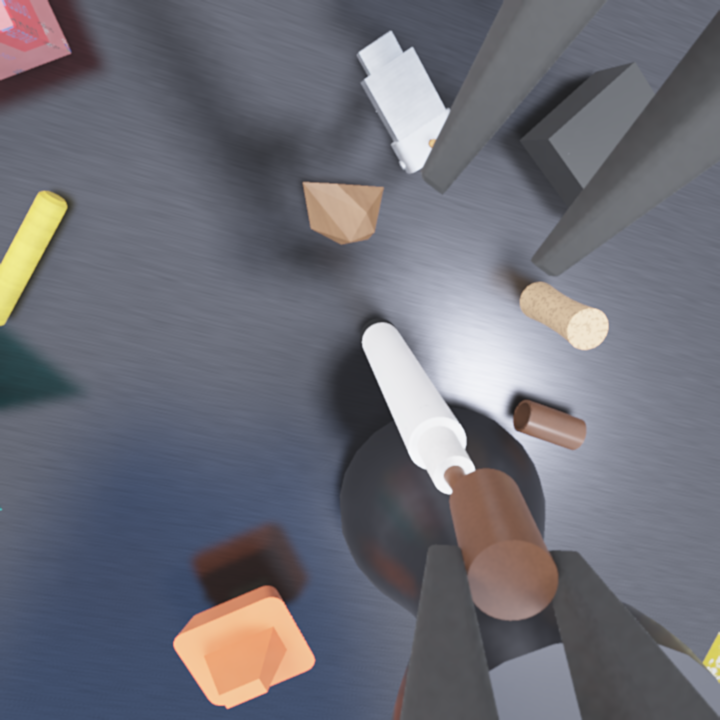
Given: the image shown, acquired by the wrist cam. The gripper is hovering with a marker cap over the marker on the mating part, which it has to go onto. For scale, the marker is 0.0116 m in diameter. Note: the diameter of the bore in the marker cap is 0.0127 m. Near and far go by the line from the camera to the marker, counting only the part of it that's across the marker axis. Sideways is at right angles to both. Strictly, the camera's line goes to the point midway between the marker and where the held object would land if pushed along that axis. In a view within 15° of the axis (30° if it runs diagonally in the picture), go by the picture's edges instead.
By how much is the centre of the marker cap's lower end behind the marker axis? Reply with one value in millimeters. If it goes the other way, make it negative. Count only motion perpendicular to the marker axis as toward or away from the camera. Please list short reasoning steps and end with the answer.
Leading end at [485, 500], marker at [467, 499]
Gap along the axis ≈ 8.4 mm
Pushed straight on, it lands at [473, 480]
Its miss has a component of 13.1 px toward the viewer
Scale that way ≈ 3.69 px/mm
Offset = 13.1 / 3.69 = 3.6 mm
Answer: -3.6
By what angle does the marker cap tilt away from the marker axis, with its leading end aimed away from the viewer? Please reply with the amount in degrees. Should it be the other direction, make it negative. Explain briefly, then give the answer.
If it were straight, the marker cap would be seen about 37° from end-on
It's seen about 28° from end-on
Its tail end leans 37 - 28 = 9° toward the viewer, so its leading end points away from the viewer
Answer: 9
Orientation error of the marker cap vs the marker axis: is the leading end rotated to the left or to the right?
right
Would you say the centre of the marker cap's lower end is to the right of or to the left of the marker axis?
right
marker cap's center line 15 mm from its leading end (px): [497, 536]
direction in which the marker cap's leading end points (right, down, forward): [0.05, -0.23, 0.97]
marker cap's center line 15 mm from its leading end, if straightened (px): [509, 542]
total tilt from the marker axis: 11°
